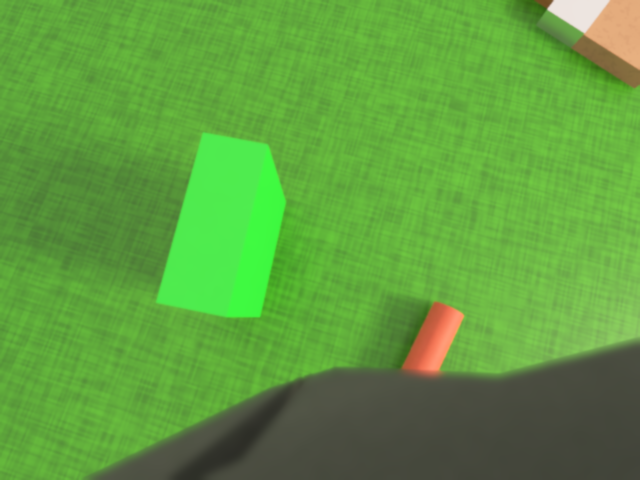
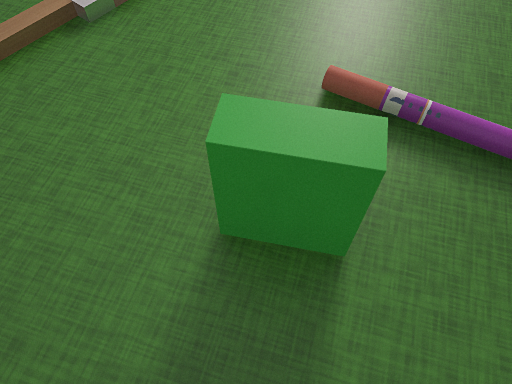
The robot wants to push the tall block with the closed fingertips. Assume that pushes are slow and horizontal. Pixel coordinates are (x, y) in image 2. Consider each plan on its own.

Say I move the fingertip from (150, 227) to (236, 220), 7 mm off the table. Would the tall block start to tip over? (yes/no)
no

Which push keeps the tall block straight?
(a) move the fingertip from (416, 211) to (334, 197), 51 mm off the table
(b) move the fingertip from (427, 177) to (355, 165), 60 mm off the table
(b)
